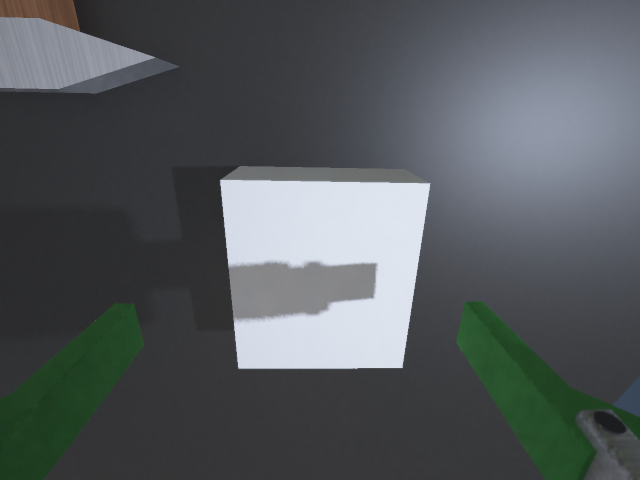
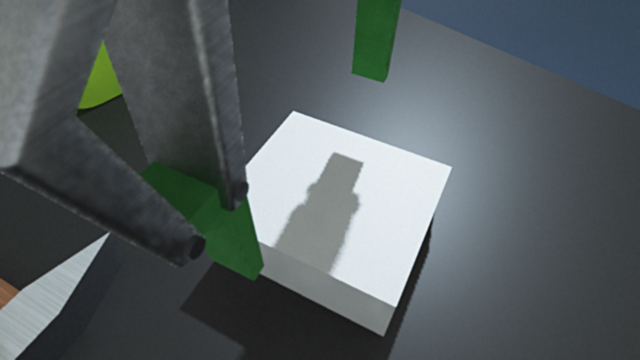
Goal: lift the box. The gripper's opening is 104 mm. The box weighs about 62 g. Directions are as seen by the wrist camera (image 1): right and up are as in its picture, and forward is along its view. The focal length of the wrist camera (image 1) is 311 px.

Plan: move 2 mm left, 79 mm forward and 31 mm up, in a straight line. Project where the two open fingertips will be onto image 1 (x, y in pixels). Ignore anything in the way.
(215, 233) and (395, 233)

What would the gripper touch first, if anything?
The table
